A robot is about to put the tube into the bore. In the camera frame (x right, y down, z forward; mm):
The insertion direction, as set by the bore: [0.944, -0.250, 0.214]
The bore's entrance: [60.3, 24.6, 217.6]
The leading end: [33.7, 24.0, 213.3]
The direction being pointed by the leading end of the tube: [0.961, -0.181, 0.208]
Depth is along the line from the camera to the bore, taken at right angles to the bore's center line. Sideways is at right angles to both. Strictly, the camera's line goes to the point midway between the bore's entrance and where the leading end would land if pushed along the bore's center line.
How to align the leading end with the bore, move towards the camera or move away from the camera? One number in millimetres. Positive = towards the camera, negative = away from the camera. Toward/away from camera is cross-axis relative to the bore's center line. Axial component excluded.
0.0
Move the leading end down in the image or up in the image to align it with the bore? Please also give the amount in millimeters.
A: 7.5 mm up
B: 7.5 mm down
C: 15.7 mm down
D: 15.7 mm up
B
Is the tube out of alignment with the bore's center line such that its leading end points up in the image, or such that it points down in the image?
down
